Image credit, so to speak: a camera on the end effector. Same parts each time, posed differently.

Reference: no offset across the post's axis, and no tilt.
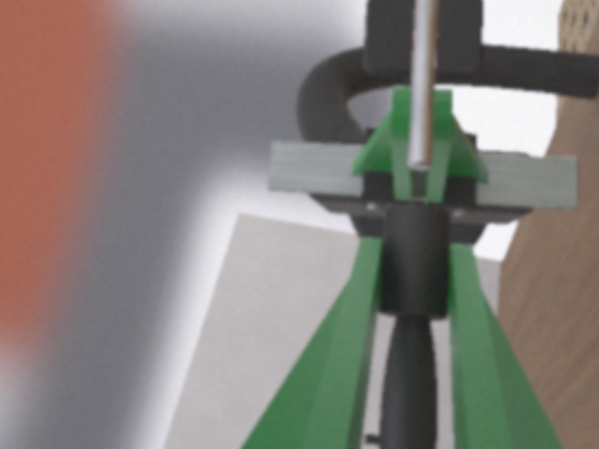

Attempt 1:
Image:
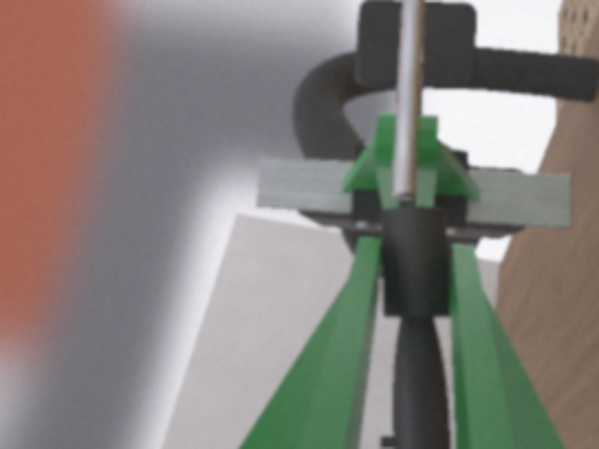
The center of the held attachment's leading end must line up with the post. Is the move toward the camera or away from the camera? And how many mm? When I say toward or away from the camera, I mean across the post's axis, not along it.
toward, 1.0 mm
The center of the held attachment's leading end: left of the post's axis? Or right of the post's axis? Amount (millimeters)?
right, 2.2 mm
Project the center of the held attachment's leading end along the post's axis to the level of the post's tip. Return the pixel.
(413, 199)

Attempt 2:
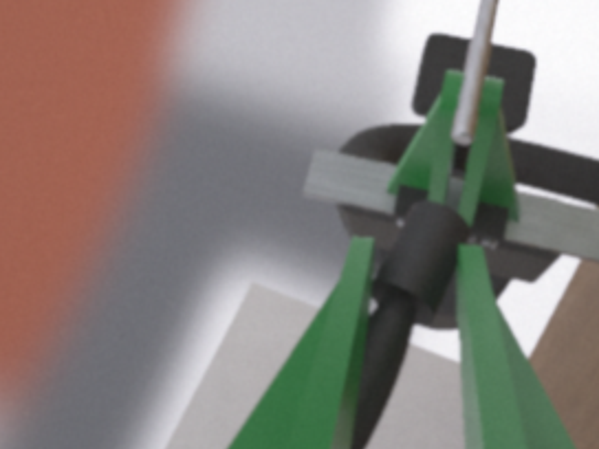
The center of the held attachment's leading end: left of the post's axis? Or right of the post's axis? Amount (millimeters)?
left, 1.1 mm
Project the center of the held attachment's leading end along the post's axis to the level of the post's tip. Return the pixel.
(457, 138)

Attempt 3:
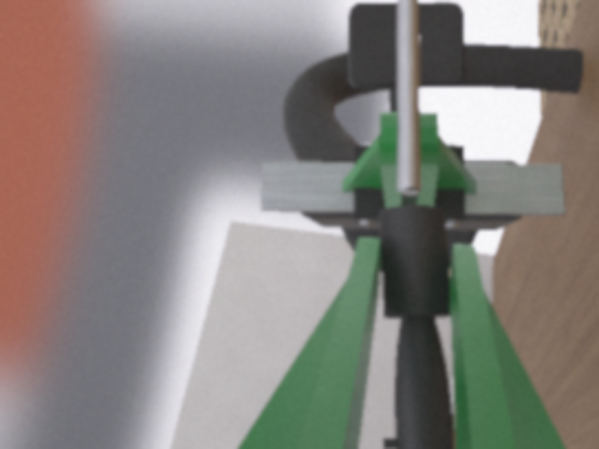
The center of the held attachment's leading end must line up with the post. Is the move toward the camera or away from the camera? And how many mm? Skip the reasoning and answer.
away, 7.1 mm
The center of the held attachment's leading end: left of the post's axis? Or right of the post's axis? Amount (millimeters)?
right, 0.4 mm
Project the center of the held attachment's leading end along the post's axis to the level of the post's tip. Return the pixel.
(411, 184)
